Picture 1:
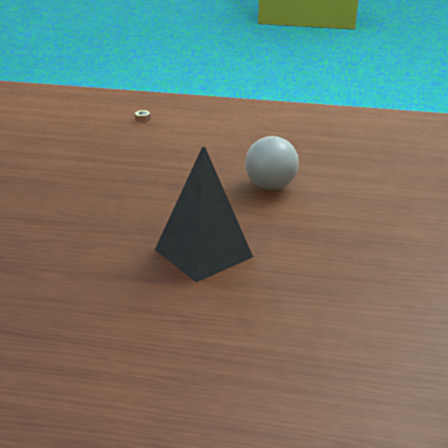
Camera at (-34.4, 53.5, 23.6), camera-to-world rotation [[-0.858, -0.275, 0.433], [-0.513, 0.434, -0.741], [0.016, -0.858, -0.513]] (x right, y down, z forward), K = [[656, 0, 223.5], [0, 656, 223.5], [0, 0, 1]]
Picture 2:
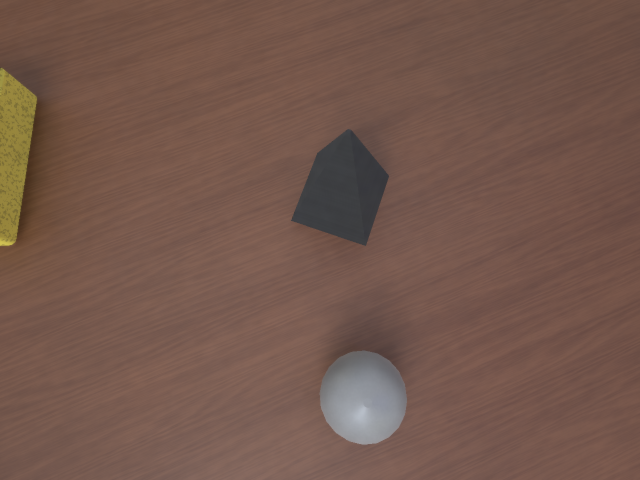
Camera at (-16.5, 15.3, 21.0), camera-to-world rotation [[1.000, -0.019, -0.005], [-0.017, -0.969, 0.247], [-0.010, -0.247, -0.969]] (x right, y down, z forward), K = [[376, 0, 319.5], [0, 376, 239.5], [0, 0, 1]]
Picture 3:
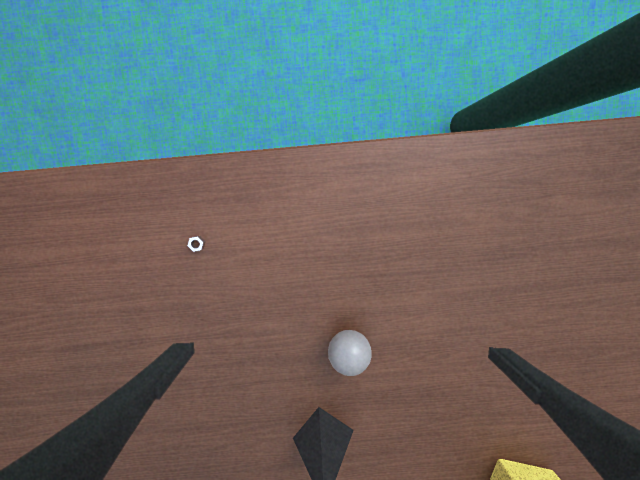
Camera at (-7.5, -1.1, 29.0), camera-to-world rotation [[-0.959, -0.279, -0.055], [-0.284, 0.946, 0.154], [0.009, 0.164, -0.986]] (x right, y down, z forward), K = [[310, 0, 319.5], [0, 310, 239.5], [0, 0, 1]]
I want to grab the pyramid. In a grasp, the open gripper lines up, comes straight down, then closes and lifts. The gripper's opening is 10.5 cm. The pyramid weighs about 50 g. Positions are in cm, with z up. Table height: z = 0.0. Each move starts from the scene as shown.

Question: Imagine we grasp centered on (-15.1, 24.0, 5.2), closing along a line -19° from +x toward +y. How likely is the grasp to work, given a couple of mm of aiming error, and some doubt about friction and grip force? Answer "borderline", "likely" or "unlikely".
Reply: borderline

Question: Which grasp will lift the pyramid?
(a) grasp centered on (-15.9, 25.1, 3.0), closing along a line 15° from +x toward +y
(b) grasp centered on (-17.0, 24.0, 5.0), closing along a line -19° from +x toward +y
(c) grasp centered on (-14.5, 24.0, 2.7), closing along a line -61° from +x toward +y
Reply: (b)

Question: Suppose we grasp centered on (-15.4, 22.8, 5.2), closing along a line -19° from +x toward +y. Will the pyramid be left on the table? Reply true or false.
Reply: false

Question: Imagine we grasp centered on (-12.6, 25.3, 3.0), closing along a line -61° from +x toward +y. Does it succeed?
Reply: No

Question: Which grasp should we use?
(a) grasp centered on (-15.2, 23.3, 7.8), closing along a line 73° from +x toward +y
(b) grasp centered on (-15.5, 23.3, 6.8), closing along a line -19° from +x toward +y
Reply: (b)

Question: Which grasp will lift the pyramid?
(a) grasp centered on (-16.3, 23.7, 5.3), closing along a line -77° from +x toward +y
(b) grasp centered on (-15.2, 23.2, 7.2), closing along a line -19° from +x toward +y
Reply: (b)

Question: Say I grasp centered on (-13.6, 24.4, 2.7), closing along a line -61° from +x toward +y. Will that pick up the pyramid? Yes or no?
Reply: No
